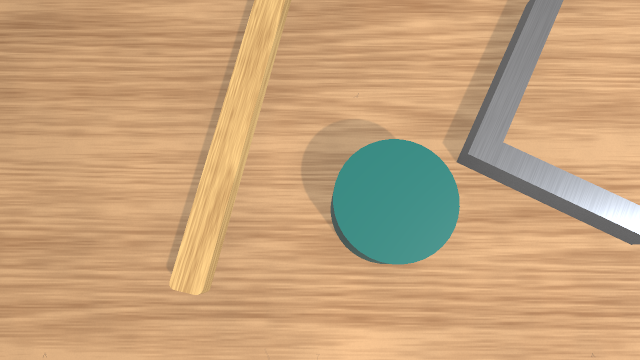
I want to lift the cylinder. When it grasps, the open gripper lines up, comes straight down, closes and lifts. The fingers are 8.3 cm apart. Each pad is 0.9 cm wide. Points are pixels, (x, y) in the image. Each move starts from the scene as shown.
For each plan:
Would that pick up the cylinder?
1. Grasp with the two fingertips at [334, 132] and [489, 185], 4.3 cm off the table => No.
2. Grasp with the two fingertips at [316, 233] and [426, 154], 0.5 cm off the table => Yes.
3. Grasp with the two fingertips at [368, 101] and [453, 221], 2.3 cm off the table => No.
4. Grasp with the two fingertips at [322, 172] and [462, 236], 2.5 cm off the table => Yes.
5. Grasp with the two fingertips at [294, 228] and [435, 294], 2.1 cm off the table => No.
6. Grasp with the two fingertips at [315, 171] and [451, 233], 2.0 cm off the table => Yes.
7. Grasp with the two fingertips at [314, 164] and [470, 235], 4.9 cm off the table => No.
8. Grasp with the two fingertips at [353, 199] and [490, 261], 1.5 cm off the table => No.
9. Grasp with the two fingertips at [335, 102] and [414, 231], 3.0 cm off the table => No.
